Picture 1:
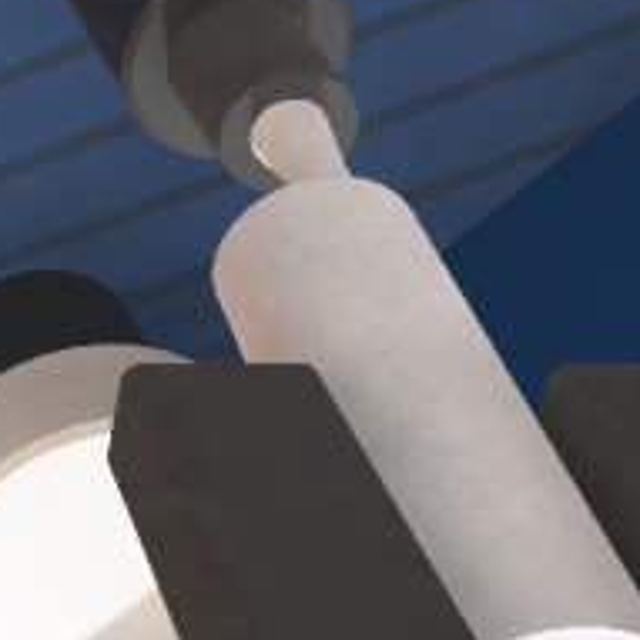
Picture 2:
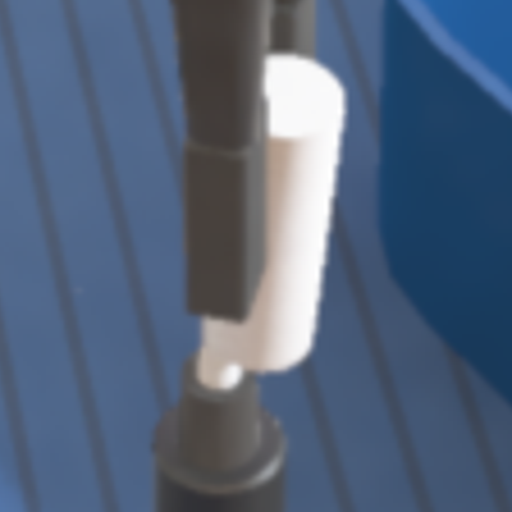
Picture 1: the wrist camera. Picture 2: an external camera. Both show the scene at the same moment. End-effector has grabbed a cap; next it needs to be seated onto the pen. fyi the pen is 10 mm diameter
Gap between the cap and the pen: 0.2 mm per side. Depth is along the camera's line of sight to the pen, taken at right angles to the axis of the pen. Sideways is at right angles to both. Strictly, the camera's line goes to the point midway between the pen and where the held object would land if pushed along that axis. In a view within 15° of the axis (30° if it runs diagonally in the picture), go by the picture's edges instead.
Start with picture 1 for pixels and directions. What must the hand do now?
Swing the cap's back end 4° right and 3° toward the camera, pivoting on its leading end. Shift the cap 3.0 mm right and 3.7 mm toward the camera. Then push it straight on.
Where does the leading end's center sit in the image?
(314, 256)
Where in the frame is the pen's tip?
(326, 186)
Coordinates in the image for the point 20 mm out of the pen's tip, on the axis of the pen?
(450, 363)
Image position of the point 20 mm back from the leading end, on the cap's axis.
(420, 465)
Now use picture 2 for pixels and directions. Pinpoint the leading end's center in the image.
(257, 332)
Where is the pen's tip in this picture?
(218, 328)
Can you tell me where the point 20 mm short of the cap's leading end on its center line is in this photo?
(272, 211)
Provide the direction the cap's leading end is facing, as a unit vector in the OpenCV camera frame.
[-0.06, 0.81, 0.58]
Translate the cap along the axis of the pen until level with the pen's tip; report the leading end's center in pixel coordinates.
(257, 336)
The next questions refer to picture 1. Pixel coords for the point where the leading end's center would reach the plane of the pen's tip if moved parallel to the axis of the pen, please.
(310, 251)
